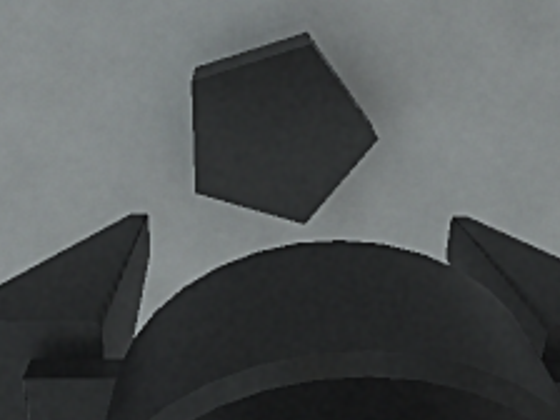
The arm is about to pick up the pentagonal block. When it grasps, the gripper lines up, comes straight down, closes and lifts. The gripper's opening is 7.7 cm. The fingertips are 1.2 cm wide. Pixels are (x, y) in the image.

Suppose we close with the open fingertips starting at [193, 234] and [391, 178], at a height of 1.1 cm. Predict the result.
It slips out as the fingers close.
